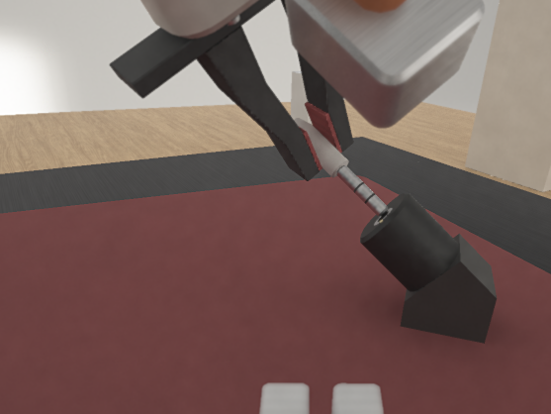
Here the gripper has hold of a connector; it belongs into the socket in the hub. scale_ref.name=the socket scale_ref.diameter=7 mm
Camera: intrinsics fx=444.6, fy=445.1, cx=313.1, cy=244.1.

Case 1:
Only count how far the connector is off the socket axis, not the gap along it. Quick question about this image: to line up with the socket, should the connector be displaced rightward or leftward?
It should be displaced leftward.

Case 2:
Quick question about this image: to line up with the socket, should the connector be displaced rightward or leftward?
It should be displaced leftward.

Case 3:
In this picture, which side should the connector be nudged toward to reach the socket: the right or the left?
It should be nudged toward the left.

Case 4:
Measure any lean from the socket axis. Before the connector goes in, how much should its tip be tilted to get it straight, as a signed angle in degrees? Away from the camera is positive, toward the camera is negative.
+17°
